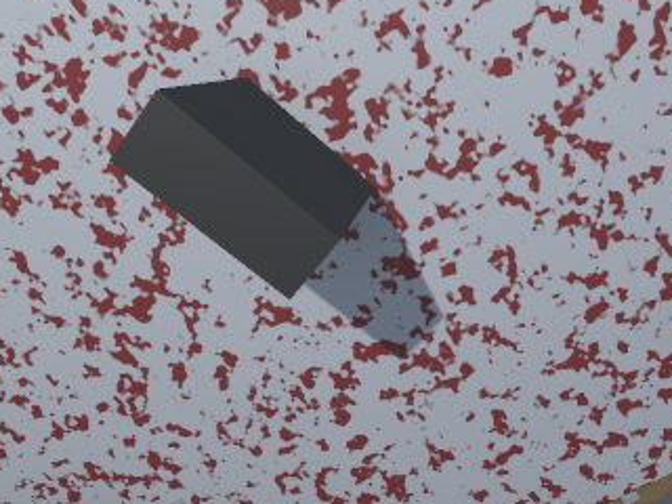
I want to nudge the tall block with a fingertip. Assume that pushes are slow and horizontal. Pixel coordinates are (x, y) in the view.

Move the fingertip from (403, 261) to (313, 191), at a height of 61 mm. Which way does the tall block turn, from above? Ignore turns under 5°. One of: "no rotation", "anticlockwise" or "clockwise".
anticlockwise
